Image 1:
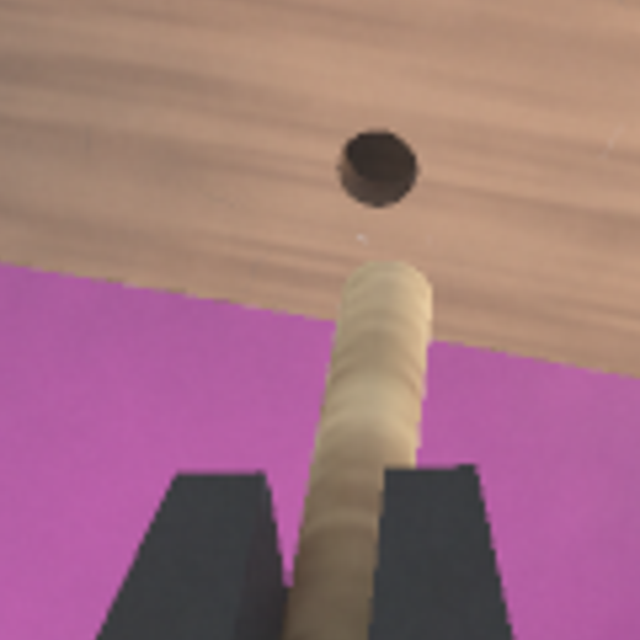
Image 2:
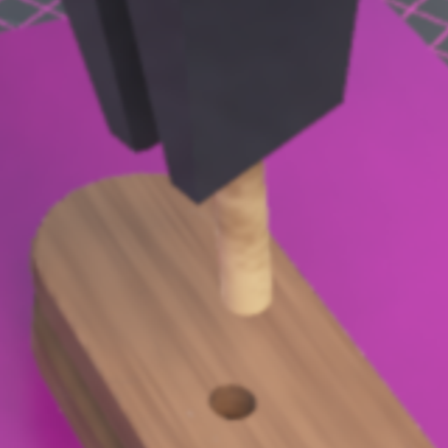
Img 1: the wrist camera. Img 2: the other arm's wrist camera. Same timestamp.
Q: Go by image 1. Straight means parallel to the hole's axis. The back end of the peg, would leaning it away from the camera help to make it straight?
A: No
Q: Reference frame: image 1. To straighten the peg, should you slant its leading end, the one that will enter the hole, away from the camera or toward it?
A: away
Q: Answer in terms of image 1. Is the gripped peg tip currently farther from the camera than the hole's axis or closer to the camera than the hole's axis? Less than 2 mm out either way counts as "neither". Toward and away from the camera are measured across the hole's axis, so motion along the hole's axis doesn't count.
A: neither
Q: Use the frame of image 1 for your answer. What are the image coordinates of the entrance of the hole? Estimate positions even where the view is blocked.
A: [377, 169]
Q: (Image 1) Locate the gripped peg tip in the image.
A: [387, 299]
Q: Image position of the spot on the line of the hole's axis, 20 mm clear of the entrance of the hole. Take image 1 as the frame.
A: [346, 280]
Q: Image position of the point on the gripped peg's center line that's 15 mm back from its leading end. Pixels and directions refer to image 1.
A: [363, 467]
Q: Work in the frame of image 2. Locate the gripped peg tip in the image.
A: [247, 295]
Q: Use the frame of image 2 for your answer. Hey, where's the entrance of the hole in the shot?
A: [232, 401]
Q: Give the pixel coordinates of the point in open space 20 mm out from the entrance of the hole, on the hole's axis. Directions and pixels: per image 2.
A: [251, 261]
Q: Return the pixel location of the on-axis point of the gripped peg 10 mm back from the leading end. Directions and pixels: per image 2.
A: [241, 226]
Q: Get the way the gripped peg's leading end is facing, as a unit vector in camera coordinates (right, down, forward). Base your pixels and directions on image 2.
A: [0.09, 0.70, 0.71]
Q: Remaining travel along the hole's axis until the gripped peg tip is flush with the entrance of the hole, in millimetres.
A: 17.9 mm
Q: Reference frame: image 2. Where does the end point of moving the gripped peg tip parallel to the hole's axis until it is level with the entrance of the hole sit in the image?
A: [230, 420]
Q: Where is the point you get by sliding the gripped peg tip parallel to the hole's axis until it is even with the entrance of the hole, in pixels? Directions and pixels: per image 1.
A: [409, 196]
